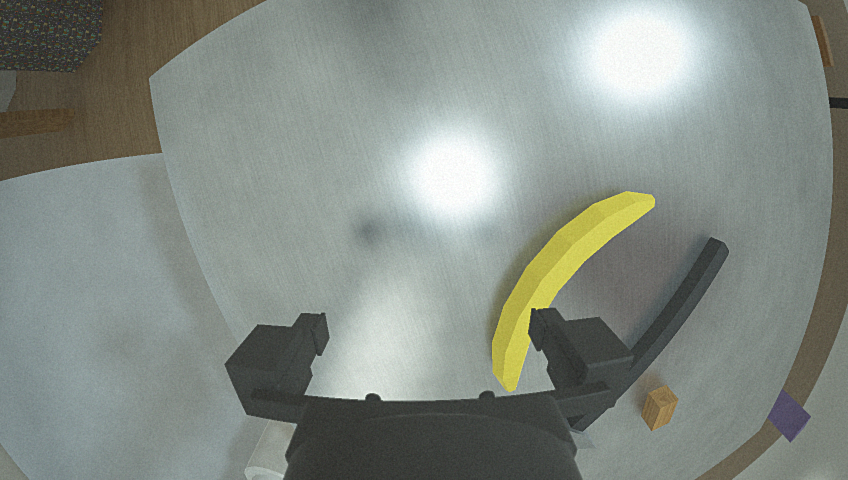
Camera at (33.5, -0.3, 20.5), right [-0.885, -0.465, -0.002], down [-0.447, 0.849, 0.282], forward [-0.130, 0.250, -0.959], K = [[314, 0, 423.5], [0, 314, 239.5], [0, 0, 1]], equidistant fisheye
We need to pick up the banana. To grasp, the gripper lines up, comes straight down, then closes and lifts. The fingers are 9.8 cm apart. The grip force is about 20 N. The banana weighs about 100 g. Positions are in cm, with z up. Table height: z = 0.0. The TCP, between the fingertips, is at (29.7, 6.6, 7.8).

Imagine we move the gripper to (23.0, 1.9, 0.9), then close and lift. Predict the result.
It's held firmly, and lifts cleanly.

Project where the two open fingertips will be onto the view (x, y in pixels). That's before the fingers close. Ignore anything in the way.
(475, 257) and (603, 252)

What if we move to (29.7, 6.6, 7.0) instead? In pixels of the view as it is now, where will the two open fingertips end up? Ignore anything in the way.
(331, 317) and (524, 313)

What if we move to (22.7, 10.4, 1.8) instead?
(420, 358) and (547, 350)
